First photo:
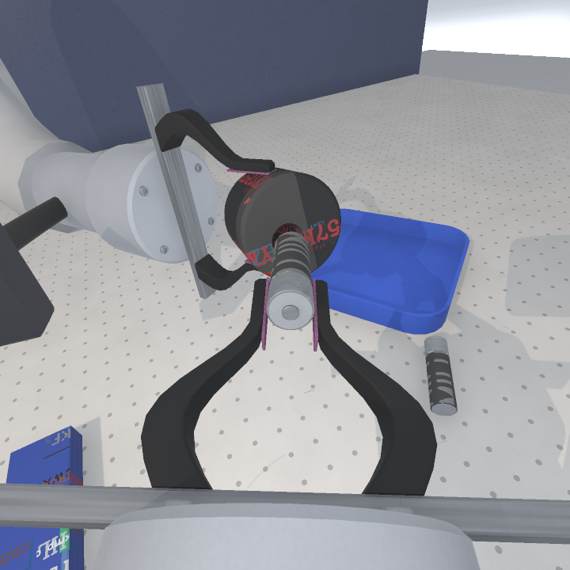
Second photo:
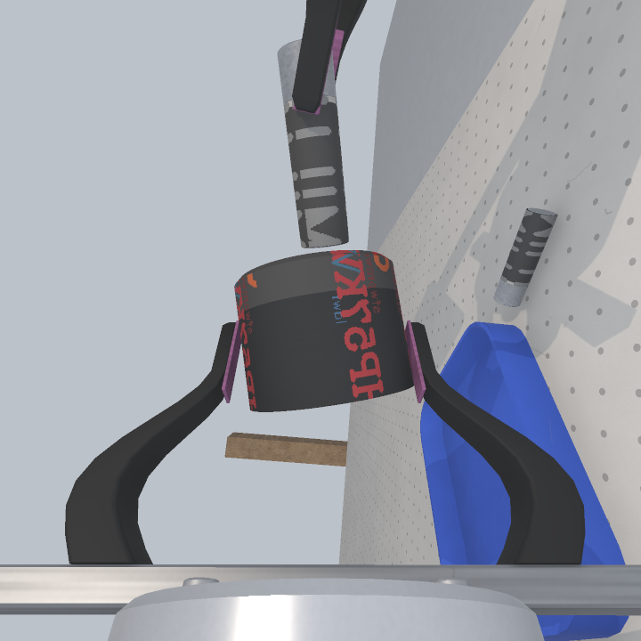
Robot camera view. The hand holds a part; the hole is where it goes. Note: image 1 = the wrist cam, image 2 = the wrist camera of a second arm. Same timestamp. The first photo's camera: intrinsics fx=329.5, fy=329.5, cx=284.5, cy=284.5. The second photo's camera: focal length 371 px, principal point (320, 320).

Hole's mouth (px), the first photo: (288, 240)
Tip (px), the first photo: (291, 247)
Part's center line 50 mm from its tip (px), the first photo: (290, 311)
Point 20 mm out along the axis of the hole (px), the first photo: (306, 253)
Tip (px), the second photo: (325, 245)
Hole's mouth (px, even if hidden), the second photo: (325, 269)
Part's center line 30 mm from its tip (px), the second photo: (313, 134)
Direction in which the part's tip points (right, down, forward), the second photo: [0.11, 0.95, 0.28]
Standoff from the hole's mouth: 7 mm
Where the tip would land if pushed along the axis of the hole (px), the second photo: (328, 267)
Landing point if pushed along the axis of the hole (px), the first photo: (285, 243)
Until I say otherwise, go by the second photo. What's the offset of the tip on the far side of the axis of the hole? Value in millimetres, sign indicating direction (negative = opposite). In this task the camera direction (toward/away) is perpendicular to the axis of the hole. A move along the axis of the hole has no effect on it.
-1
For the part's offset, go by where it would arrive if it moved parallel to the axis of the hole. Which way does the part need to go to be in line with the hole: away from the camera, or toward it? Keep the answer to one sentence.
It needs to go away from the camera.
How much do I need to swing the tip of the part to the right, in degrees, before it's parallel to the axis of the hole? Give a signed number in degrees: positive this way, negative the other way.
3
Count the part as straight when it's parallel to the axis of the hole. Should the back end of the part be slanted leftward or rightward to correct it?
It should be slanted leftward.
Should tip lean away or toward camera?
toward
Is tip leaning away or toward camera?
away
